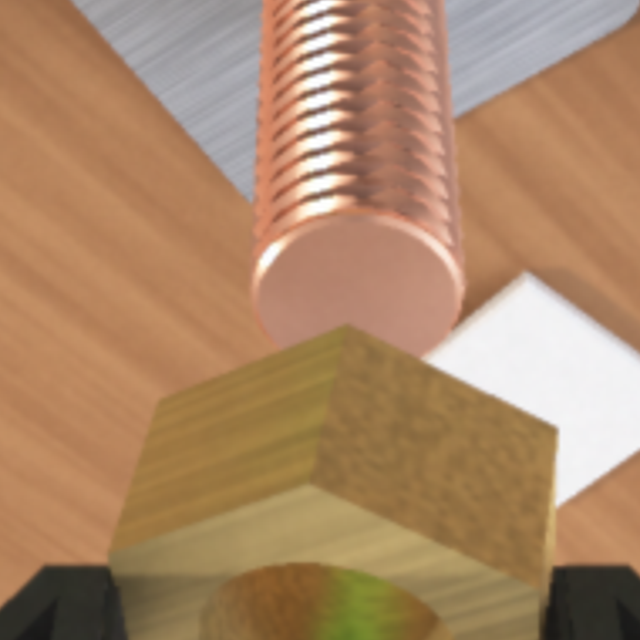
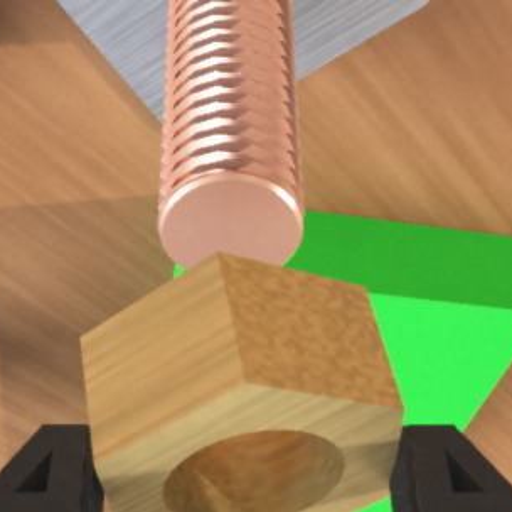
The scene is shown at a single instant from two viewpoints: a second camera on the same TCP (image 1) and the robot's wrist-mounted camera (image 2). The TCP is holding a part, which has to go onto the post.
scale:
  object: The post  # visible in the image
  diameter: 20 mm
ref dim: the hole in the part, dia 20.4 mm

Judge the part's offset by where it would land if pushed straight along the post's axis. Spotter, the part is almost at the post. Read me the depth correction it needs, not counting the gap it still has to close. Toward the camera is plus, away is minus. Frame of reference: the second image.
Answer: -1 mm

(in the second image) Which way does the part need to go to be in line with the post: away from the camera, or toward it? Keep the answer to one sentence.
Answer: It needs to go away from the camera.

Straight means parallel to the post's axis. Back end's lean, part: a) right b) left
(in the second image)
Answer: a

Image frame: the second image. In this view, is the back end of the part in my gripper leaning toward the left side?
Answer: No

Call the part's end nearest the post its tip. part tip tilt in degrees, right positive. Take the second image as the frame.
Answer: -10
